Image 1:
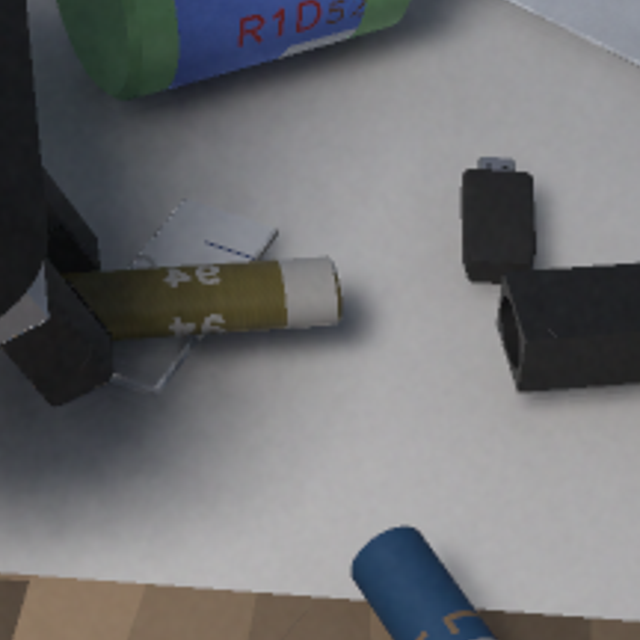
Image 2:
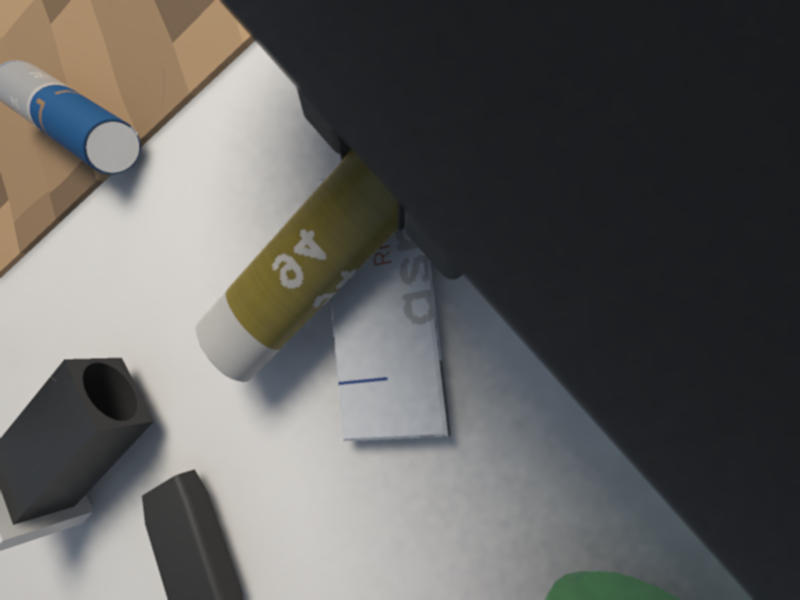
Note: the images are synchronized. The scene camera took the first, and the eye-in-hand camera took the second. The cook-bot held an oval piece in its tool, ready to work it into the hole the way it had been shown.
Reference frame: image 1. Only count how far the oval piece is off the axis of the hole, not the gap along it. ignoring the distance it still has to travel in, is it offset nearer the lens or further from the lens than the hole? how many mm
further from the lens, 10.5 mm
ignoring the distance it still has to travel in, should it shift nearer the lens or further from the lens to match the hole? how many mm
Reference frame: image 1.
nearer the lens, 10.5 mm
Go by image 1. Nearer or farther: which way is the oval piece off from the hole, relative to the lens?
Farther
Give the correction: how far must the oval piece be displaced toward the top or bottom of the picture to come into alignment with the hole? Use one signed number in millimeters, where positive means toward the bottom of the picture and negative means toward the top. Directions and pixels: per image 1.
+10.6 mm
